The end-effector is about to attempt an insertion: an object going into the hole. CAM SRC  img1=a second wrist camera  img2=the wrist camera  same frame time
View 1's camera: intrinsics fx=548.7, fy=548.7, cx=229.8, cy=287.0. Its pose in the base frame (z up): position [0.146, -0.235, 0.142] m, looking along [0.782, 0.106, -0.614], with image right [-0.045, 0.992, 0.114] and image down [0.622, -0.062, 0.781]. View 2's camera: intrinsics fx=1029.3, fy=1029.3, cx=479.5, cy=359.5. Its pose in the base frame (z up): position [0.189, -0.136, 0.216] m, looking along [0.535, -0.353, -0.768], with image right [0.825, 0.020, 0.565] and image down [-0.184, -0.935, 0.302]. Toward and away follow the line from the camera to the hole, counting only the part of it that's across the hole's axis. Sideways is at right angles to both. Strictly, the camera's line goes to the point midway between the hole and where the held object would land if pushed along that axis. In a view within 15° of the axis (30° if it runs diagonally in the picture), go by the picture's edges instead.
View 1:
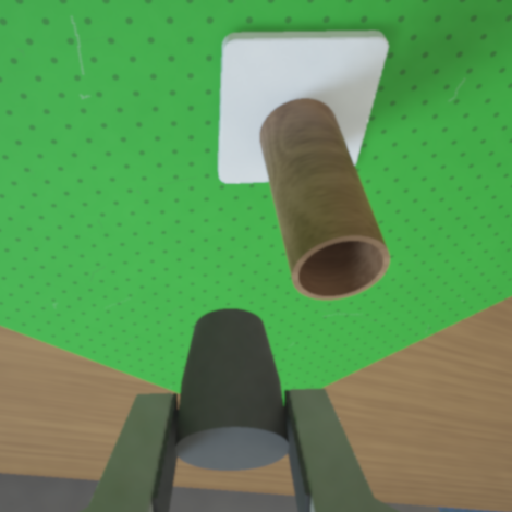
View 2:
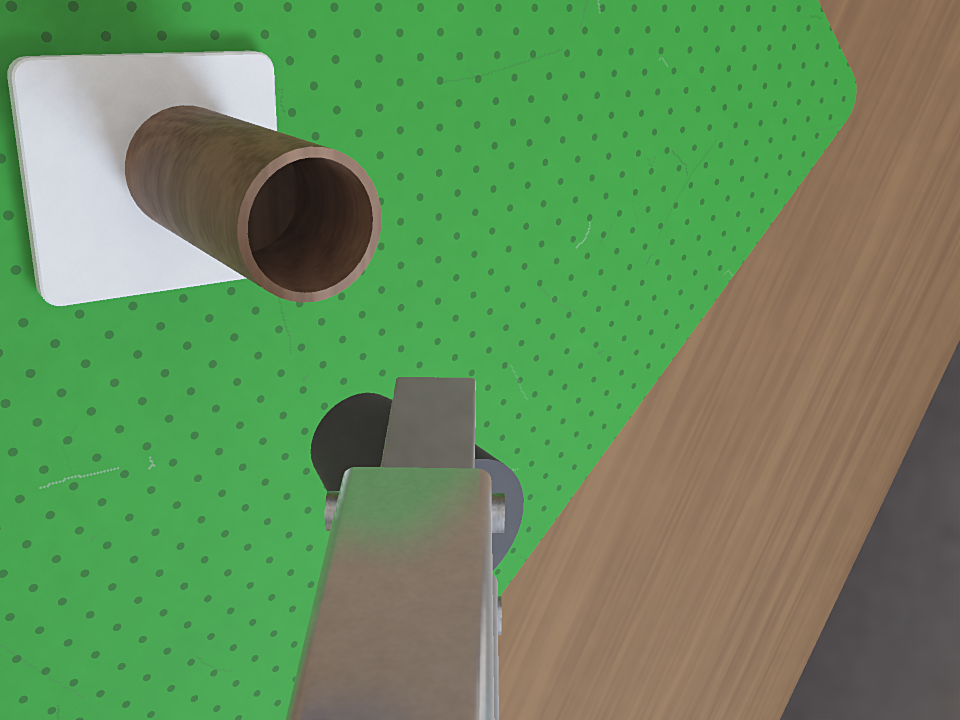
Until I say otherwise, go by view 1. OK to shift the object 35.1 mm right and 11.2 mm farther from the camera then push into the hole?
No. Tilt the object's back end 5 degrees right, pivoting on its leading end. Then make that move, and slide it straight in.
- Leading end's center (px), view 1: (229, 328)
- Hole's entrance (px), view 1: (340, 270)
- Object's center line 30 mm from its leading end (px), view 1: (231, 432)
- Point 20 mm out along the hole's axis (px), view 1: (357, 323)
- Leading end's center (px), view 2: (356, 439)
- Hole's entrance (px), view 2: (312, 226)
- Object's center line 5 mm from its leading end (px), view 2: (369, 451)
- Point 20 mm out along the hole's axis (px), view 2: (362, 249)
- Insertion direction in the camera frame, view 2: [-0.56, -0.30, 0.77]
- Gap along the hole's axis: 19.8 mm
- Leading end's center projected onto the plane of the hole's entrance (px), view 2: (311, 404)
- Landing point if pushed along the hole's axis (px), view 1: (221, 273)

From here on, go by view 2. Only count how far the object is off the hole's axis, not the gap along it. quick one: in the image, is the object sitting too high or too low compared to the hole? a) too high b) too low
b

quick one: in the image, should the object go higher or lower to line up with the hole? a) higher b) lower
a

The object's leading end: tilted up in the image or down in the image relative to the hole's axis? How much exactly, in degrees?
Up, 4 degrees

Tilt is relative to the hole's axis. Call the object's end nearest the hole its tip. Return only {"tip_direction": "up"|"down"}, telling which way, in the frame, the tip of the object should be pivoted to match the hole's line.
{"tip_direction": "down"}
